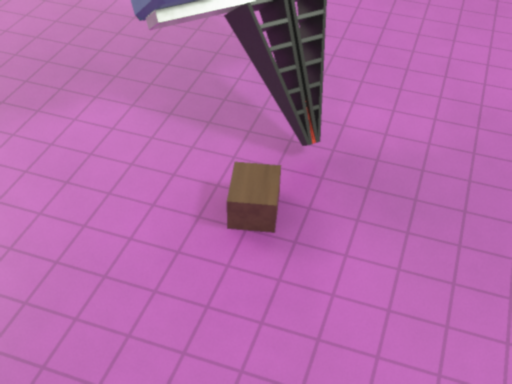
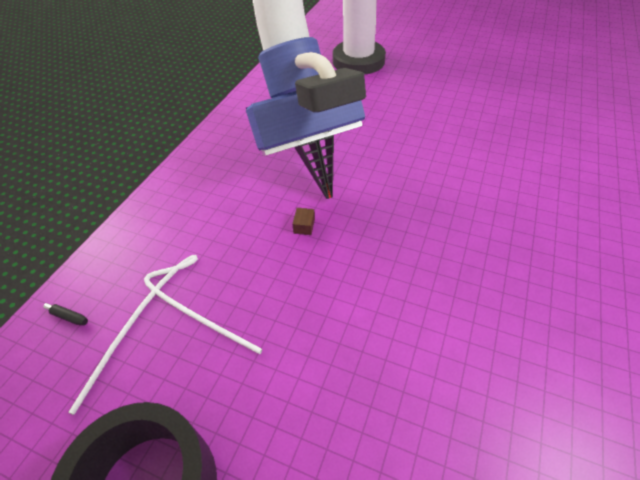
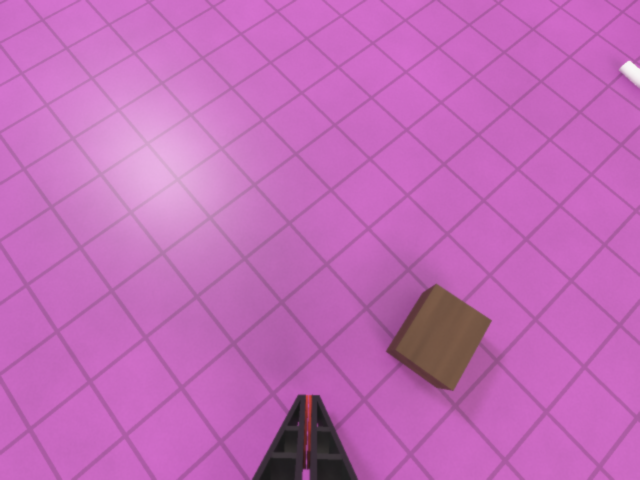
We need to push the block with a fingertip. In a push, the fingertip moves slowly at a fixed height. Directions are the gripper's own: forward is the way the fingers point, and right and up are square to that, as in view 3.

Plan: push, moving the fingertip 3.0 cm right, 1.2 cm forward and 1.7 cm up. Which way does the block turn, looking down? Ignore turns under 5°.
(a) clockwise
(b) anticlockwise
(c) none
a
